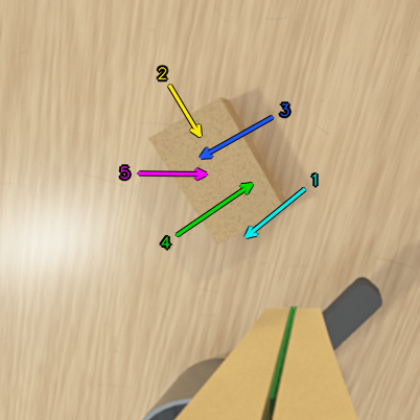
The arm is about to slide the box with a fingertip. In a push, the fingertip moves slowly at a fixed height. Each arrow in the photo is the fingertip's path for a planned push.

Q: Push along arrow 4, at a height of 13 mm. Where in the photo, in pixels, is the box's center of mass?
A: (223, 173)

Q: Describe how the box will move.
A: It slides, and turns counterclockwise by about 40° (seen from above).
